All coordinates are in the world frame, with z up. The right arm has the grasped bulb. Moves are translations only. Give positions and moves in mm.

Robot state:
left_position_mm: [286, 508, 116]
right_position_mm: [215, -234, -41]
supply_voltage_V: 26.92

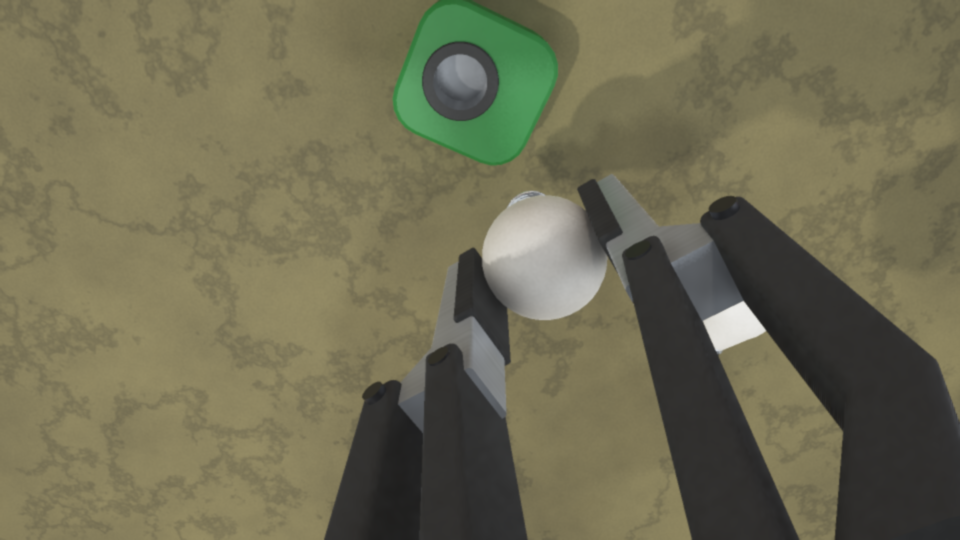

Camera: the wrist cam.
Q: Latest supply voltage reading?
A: 26.92 V
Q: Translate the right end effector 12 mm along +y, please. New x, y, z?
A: [215, -222, -41]
